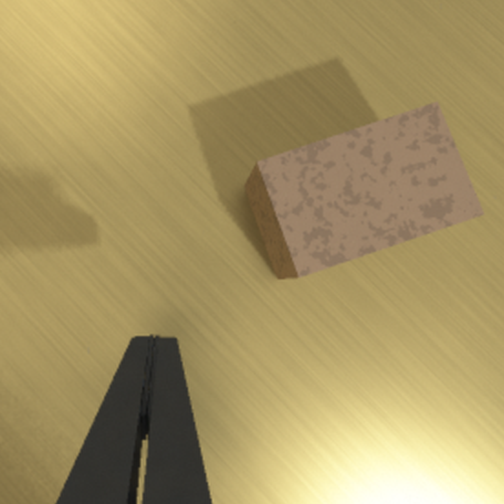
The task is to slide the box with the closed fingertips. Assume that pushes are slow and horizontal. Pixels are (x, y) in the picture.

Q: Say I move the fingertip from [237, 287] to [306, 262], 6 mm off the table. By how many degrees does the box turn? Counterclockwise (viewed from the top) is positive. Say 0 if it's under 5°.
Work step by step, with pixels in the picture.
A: In the picture, it goes mostly right.
The center of mass is at [350, 198]. Projected to the push's height, it's at [338, 204].
The push's line passes below the center of mass.
Pushing right, below the center of mass, turns it counterclockwise.
Answer: 13
